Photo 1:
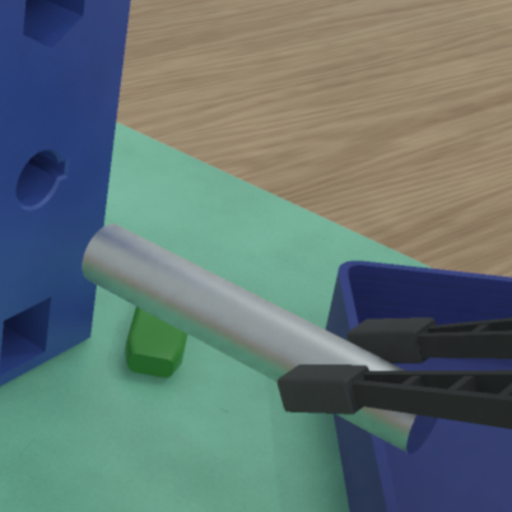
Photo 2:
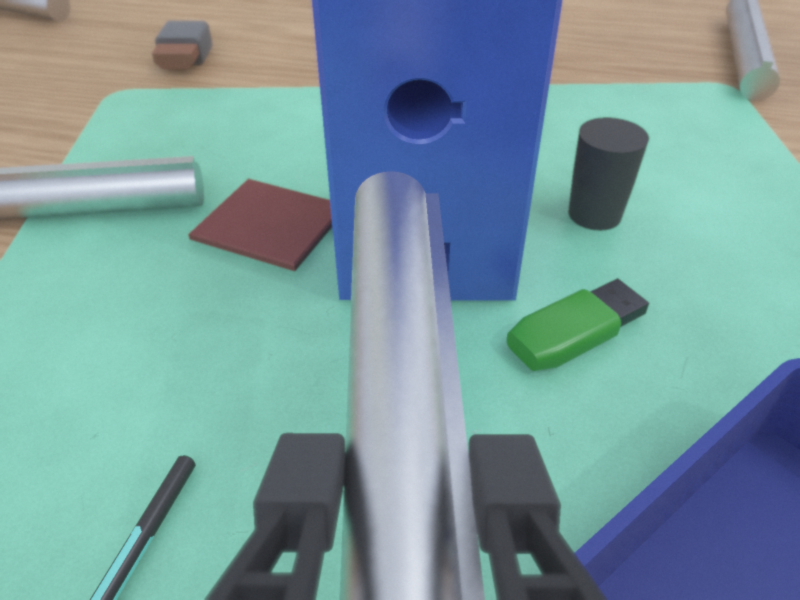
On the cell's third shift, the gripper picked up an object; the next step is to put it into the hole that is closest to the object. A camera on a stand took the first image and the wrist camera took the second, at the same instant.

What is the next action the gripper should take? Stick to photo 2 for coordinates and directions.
Tilt the object's back end 2° to the left, pivoting on its tip. Shift the object 5.9 mm to the right and 5.4 mm toward the viewer. Then push it straight in.
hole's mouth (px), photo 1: (39, 179)
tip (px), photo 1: (102, 252)
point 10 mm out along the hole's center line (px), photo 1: (69, 196)
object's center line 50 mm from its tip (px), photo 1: (285, 347)
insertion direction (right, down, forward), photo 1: [-0.74, -0.39, 0.55]
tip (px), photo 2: (390, 202)
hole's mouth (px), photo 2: (419, 112)
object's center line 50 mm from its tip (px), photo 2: (396, 402)
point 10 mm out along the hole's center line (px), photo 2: (420, 135)
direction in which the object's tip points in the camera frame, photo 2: [-0.03, -0.69, 0.72]
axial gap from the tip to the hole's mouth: 26.5 mm
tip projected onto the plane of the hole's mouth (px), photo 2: (393, 133)
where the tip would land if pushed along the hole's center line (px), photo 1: (20, 206)

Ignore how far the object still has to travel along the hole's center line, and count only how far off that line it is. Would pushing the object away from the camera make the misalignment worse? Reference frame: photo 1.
No
